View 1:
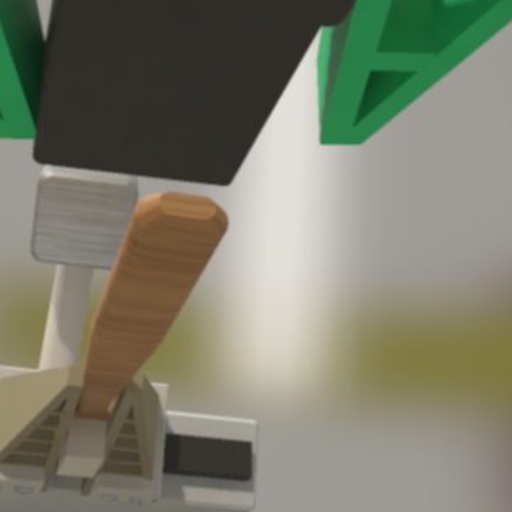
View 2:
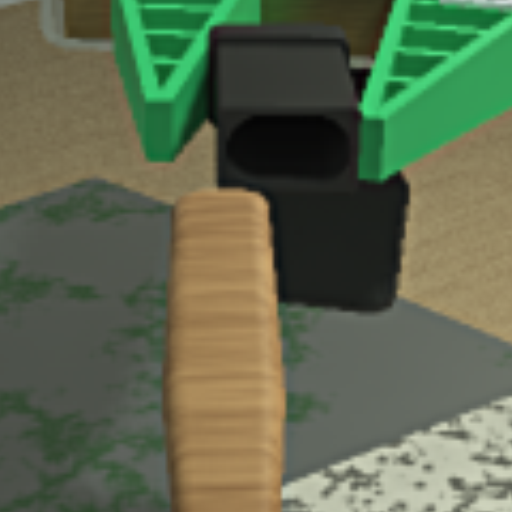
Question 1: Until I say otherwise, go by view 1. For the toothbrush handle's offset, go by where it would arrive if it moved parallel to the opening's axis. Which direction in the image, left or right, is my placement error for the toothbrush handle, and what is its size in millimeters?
Right, 11 mm

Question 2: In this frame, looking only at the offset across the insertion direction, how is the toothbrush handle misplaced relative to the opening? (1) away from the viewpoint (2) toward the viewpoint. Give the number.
1

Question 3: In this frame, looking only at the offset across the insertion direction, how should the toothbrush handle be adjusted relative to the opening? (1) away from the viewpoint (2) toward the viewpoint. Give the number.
2

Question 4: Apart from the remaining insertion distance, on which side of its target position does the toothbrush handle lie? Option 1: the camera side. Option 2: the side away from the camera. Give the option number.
2
